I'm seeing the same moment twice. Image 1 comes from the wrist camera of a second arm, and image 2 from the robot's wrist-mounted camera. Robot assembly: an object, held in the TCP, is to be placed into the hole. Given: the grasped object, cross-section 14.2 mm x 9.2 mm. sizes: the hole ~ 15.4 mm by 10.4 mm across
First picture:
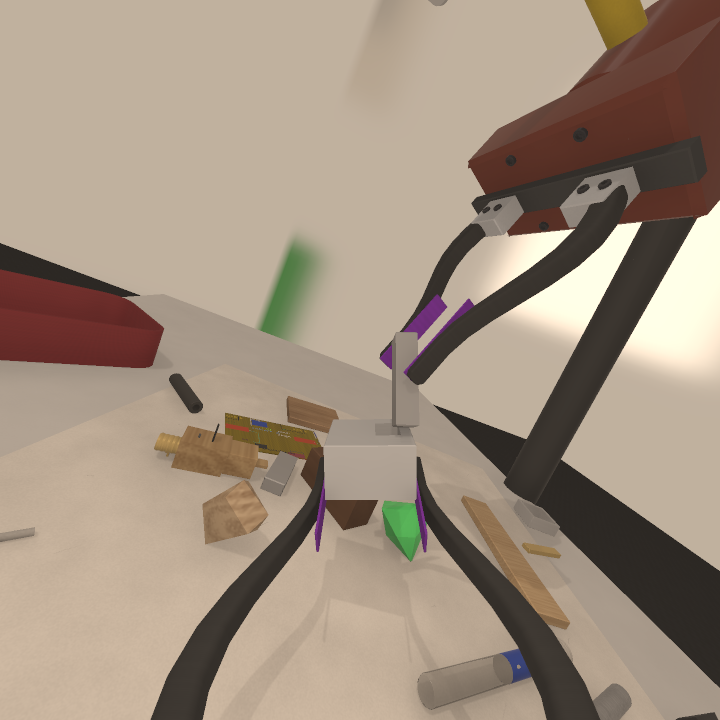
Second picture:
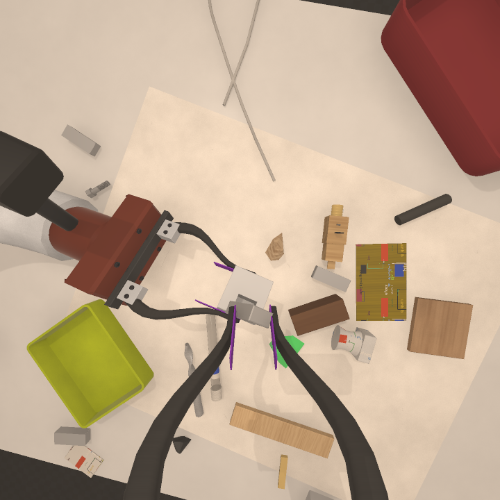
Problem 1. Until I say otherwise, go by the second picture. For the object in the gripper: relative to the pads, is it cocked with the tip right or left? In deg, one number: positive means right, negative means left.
-27
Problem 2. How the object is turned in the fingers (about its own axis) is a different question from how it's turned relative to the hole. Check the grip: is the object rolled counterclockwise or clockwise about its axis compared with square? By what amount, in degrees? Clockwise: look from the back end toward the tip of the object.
Clockwise, 23 degrees
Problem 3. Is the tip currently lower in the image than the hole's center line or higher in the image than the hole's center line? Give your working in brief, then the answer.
Tip at [235, 310], hole at [245, 304]
Gap along the axis ≈ 2.6 mm
Pushed straight in, it lands at [235, 310]
Its miss has a component of 6.3 px down in the image
Scale that way ≈ 1.38 px/mm
Offset = 6.3 / 1.38 = 4.6 mm
So: Lower
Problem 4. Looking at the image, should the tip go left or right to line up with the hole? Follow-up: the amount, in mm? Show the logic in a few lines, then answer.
Tip at [235, 310], hole at [245, 304]
Gap along the axis ≈ 2.6 mm
Pushed straight in, it lands at [235, 310]
Its miss has a component of 9.9 px left
Scale that way ≈ 1.33 px/mm
Offset = 9.9 / 1.33 = 7.4 mm
So: Right, 7.4 mm
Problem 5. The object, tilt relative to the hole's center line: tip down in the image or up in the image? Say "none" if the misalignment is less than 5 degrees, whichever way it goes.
Up
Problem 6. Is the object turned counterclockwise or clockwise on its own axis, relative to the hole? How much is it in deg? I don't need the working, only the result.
Counterclockwise, 3 degrees
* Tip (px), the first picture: [405, 426]
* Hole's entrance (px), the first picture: [387, 428]
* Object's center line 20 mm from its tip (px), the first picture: [404, 379]
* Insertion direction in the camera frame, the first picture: [0.01, 0.99, 0.13]
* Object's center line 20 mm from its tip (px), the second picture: [247, 313]
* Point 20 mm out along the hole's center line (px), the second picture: [248, 301]
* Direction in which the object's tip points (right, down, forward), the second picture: [-0.44, 0.13, 0.89]
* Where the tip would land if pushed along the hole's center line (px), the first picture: [405, 432]
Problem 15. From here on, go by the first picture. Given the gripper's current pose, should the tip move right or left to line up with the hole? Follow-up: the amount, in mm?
Left, 7.5 mm
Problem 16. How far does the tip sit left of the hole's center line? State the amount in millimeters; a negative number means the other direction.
-7.5
